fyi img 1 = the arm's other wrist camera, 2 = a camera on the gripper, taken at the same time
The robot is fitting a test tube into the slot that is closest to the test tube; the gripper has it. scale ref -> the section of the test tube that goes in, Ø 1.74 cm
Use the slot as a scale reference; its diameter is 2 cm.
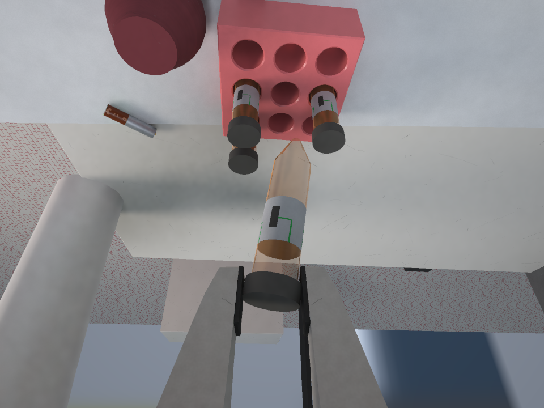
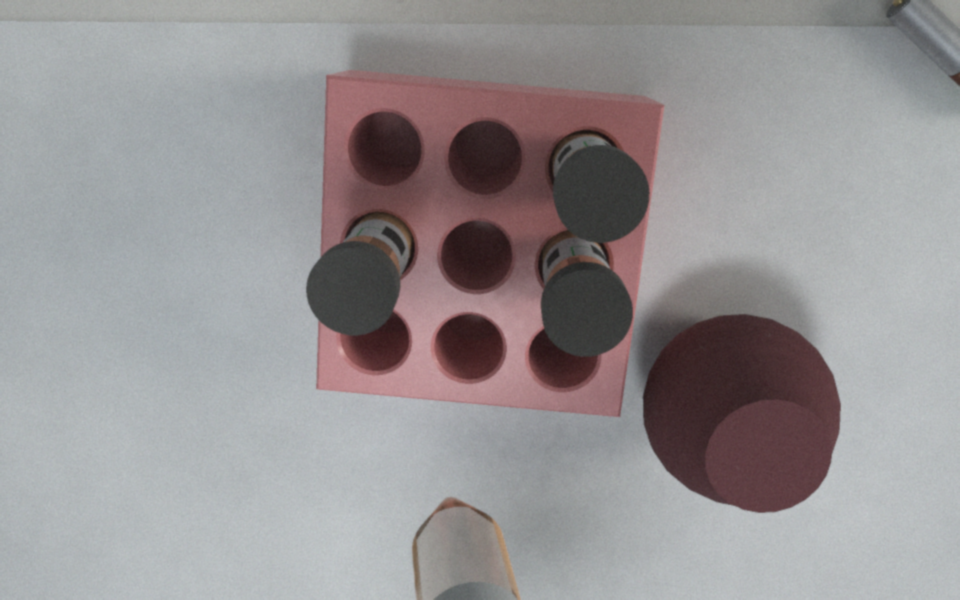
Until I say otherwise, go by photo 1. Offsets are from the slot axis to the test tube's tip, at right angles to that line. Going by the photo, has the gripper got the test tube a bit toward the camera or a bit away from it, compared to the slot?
A bit toward the camera, 5.8 mm.
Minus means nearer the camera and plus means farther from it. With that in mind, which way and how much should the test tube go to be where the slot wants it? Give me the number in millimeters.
+5.8 mm
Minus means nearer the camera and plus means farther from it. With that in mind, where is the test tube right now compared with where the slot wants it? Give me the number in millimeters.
-5.8 mm
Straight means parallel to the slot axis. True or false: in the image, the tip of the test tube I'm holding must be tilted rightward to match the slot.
False
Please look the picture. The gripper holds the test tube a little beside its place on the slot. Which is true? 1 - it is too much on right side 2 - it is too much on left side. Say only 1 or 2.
1
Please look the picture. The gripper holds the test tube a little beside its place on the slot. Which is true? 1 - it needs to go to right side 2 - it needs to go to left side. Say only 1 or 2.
2
